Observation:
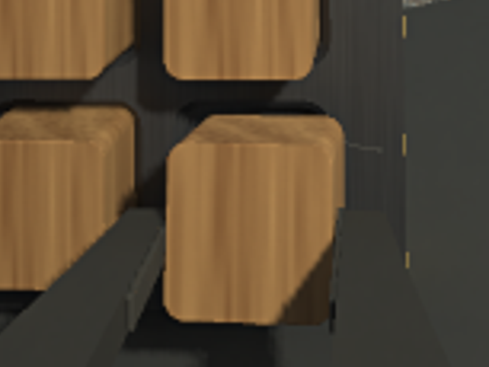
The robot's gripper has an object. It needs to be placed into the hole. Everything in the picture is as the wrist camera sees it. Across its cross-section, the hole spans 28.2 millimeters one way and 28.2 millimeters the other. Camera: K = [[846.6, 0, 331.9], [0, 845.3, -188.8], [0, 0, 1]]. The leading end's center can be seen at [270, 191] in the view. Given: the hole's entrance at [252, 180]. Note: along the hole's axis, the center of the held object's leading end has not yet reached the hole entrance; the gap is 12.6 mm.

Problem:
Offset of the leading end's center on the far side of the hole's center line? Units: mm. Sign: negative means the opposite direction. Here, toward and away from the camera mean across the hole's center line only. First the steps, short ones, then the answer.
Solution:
Leading end at [270, 191], hole at [252, 180]
Gap along the axis ≈ 12.6 mm
Pushed straight in, it lands at [278, 165]
Its miss has a component of 23.0 px to the near side
Scale that way ≈ 4.96 px/mm
Offset = 23.0 / 4.96 = 4.6 mm
Answer: -4.6

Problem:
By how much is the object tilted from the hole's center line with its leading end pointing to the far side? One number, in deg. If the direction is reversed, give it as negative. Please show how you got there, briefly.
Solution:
If it were straight, the object would be seen about 24° from end-on
It's seen about 18° from end-on
Its back end leans 24 - 18 = 6° to the near side, so its leading end points to the far side
Answer: 6

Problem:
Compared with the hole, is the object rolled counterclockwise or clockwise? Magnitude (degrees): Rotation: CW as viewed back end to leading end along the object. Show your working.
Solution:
Across its leading end, its midline runs from [199, 189] to [343, 193]
Matched to the hole, that would run from [199, 189] to [343, 193]
So it's rolled about 0°
Answer: 0 deg

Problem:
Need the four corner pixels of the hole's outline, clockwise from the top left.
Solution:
[182, 110], [321, 110], [322, 252], [183, 250]

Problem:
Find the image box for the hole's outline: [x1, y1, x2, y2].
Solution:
[182, 110, 322, 252]

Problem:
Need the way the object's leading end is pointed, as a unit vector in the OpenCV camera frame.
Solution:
[0.09, 0.15, 0.99]
